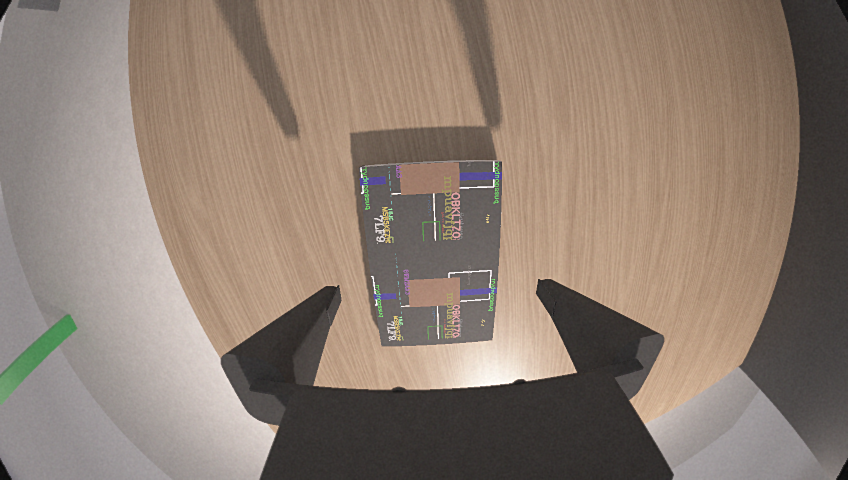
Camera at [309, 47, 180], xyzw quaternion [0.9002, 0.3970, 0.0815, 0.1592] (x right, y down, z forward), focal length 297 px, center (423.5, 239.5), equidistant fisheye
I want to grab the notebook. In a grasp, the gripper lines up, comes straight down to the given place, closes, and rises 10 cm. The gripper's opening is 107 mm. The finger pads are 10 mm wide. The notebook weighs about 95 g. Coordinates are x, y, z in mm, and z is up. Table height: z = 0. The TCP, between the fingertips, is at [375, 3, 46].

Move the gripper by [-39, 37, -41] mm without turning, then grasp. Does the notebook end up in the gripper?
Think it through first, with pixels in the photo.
Open fingertips: [350, 179] and [524, 176]
Their height above the table: 5 mm
Way in: clear.
The fingers overlap it by 6 mm from their tips.
Width at the pads: 83 mm
Once gripped, the pads press on it head-on.
Weight: about 95 g
Center of mass: [434, 263], 56 mm horizontally from the middle of where it's gripped
The pads can hold that.
Answer: Yes
